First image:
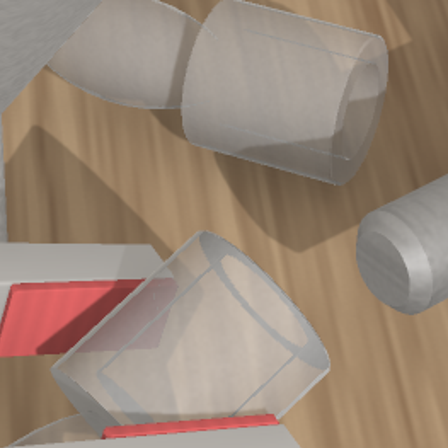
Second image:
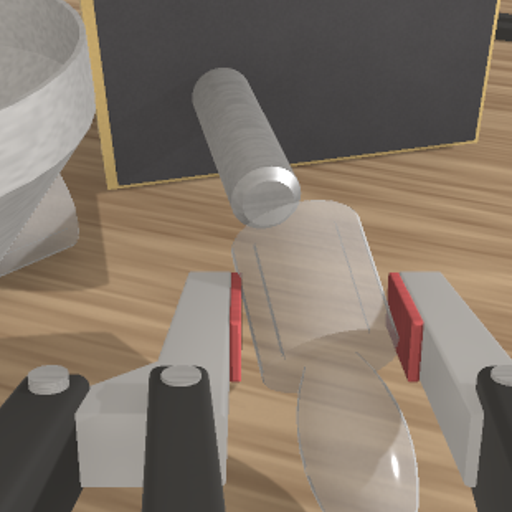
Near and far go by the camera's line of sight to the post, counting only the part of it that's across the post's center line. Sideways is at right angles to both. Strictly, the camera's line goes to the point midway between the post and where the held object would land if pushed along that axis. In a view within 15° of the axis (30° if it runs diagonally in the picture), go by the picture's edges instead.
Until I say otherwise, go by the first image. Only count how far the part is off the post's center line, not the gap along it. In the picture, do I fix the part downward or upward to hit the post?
Fix it downward in the picture.
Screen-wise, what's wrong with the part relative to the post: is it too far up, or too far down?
It's too far up on the screen.
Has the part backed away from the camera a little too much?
No
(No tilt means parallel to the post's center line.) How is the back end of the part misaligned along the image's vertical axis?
Tilted down
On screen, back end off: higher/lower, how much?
Lower, 16°
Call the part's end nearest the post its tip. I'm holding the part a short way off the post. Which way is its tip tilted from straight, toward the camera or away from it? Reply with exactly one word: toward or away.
toward
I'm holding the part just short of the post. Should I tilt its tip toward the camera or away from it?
Away from the camera.
